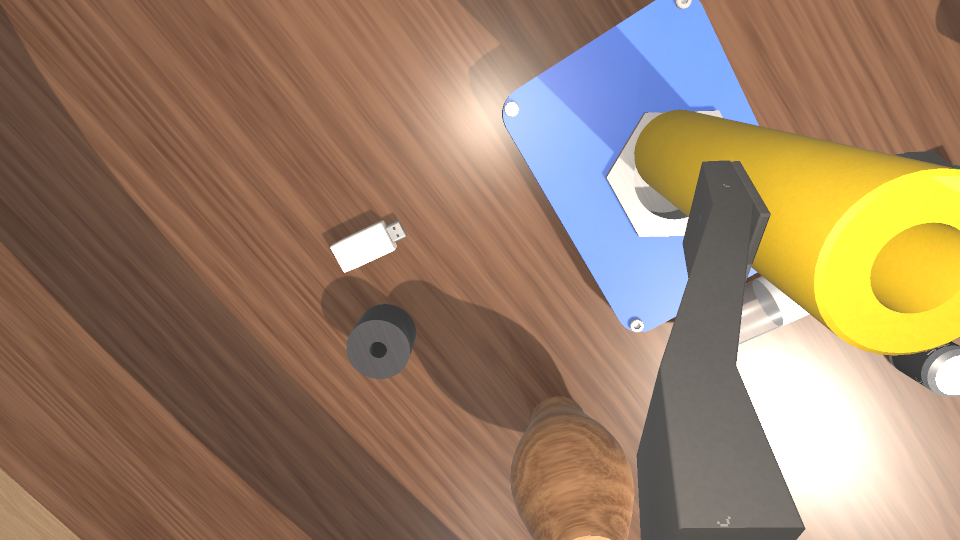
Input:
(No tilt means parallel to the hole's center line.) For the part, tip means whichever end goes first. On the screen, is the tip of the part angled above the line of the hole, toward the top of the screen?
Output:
Yes
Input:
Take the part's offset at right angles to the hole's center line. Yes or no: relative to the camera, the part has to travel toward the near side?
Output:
No
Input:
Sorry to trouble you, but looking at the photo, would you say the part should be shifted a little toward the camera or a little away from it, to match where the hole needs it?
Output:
away
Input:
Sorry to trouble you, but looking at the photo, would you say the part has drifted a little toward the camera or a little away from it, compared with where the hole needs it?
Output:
toward
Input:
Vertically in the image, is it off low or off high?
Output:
High
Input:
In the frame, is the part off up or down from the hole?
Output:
up
